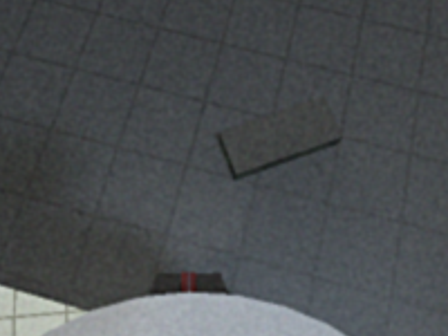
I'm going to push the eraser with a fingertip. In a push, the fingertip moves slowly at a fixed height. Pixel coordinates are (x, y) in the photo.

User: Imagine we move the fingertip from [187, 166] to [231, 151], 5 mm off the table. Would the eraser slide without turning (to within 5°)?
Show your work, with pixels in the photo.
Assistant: In the photo, it goes mostly right.
The center of mass is at [279, 138].
The push's line passes through the center of mass.
Pushing right, through the center of mass, slides it with almost no turn.
Answer: Yes.
